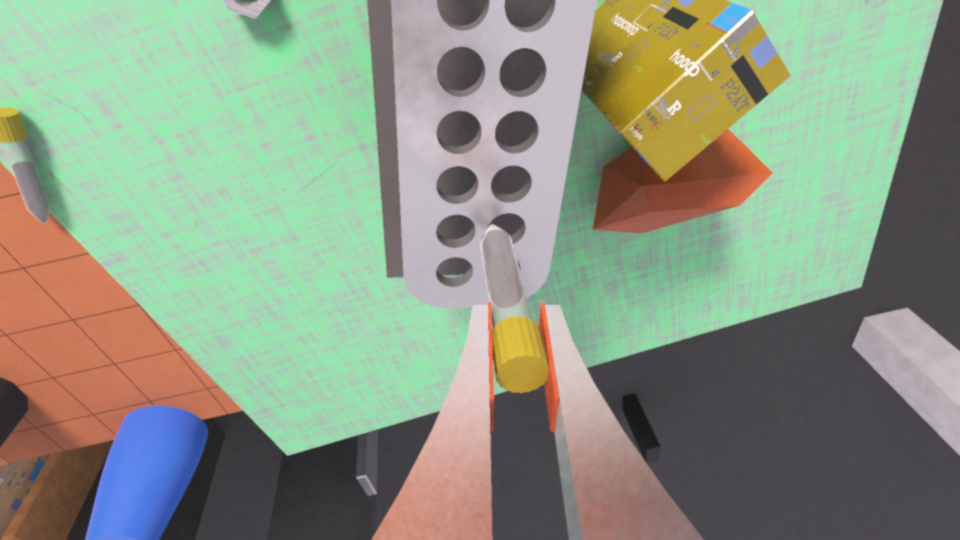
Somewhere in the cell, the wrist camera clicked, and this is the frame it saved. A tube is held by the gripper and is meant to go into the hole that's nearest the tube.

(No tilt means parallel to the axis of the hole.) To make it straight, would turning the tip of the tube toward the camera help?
Yes
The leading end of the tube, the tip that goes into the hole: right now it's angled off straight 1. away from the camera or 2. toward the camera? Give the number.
1
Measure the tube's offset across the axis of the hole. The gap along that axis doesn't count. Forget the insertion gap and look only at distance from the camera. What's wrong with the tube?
Too close to the camera.
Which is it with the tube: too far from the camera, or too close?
Too close to the camera, 2.5 mm.
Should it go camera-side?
No.
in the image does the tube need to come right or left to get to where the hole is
right
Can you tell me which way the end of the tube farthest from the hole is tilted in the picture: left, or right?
Left
